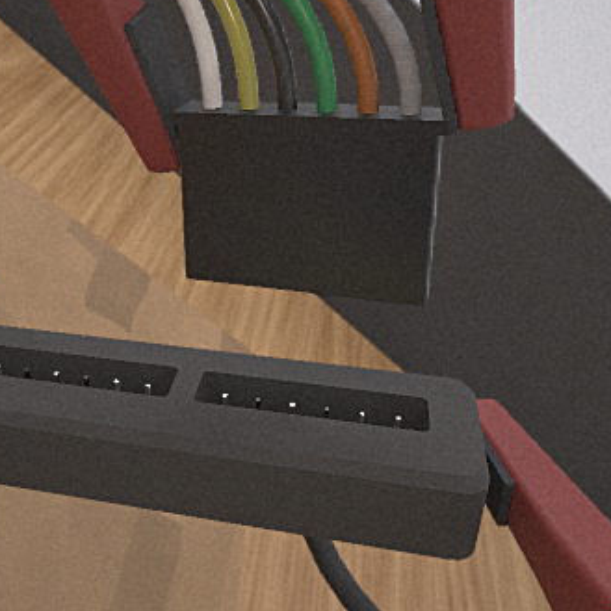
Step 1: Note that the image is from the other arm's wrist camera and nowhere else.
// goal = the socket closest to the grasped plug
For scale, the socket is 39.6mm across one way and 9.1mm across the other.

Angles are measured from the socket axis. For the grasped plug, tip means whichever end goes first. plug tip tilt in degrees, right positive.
2

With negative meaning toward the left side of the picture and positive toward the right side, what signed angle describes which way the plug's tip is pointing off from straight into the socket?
+2°

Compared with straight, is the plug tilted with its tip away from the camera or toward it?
It's tilted with its tip toward the camera.

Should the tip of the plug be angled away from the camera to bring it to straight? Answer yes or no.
yes

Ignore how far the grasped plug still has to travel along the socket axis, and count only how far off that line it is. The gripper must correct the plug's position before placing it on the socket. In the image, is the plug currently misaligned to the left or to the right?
To the left

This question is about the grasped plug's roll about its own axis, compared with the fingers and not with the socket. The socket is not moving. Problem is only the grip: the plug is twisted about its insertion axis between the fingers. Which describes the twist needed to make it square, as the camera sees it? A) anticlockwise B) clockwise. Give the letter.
B

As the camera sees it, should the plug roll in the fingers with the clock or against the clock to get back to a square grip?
with the clock

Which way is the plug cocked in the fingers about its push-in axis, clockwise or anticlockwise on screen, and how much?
anticlockwise, 6°

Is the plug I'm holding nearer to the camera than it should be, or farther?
It's farther than it should be.

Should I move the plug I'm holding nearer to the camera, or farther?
I should move it nearer.

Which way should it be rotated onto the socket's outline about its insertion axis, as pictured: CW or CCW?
CCW

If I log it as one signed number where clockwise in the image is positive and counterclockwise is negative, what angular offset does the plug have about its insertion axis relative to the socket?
7°
